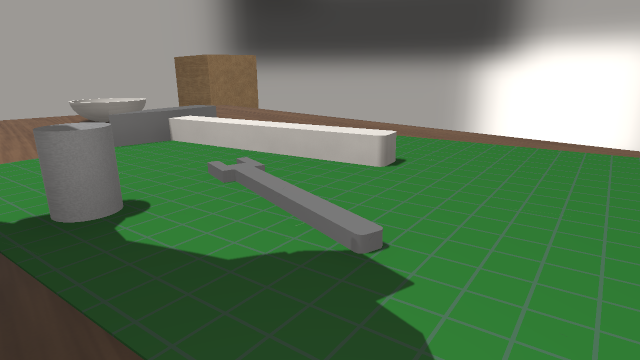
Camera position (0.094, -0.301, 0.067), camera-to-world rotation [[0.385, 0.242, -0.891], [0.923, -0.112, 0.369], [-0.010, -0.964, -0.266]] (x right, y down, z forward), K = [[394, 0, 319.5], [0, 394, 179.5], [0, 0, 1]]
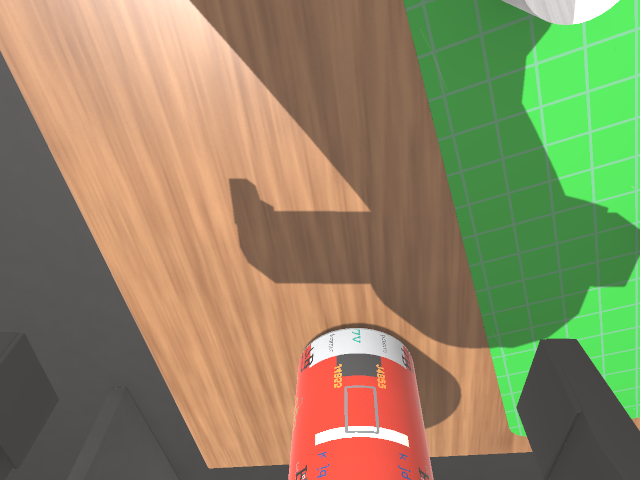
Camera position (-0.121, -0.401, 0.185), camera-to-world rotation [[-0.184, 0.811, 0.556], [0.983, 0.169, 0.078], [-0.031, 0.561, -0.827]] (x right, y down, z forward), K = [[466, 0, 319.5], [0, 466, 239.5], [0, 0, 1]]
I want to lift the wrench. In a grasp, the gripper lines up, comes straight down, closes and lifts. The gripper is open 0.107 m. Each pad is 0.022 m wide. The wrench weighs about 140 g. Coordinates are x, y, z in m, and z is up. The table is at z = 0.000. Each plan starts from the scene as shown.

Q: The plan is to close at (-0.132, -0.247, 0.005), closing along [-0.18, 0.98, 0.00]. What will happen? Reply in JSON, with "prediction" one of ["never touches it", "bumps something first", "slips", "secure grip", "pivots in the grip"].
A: {"prediction": "secure grip"}

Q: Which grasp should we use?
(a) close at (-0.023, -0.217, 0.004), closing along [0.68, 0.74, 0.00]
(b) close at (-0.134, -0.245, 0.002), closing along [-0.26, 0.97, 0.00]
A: (b)
